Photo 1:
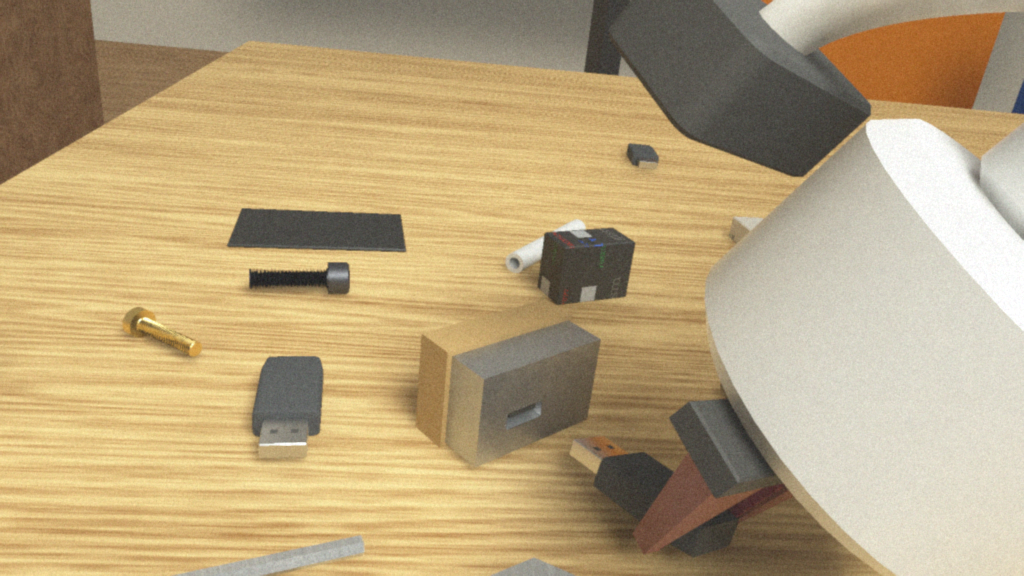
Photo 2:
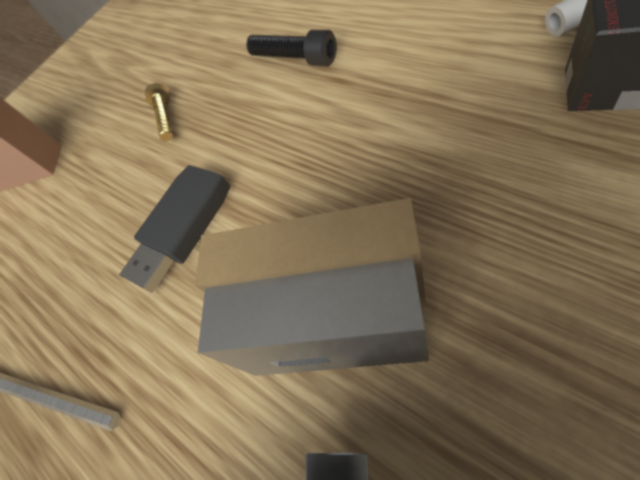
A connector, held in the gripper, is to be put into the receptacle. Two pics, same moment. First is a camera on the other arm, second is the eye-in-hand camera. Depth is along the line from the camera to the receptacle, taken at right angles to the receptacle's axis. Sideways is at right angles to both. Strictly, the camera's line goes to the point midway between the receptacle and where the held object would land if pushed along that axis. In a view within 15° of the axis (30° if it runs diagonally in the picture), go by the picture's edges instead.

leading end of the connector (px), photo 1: [586, 444]
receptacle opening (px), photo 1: [524, 415]
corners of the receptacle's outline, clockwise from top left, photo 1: [507, 414], [542, 400], [540, 416], [505, 430]
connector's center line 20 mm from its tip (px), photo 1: [642, 484]
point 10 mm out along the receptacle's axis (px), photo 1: [548, 433]
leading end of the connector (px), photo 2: [336, 453]
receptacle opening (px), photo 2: [301, 362]
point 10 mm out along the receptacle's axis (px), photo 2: [302, 411]
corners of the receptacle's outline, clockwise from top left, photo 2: [270, 362], [326, 357], [332, 361], [278, 366]
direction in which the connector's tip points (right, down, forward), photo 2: [0.01, -0.86, 0.50]
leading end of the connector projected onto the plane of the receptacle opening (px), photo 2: [331, 360]
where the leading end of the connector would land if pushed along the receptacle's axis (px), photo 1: [541, 412]
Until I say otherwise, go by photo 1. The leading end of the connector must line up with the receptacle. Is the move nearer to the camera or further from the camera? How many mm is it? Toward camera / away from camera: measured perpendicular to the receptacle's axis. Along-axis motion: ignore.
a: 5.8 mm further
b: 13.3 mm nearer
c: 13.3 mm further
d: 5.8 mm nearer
d
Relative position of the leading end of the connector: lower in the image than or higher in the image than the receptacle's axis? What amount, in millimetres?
3.4 mm higher
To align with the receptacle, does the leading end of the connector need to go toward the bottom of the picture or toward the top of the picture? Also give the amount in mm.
3.4 mm down
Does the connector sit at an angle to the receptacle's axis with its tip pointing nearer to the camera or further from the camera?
further
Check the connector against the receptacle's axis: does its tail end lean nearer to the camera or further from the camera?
nearer
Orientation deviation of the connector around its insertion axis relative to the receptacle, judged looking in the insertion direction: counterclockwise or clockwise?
clockwise
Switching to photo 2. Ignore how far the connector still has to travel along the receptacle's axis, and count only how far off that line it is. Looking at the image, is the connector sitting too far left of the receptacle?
No
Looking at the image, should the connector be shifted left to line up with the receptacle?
Yes
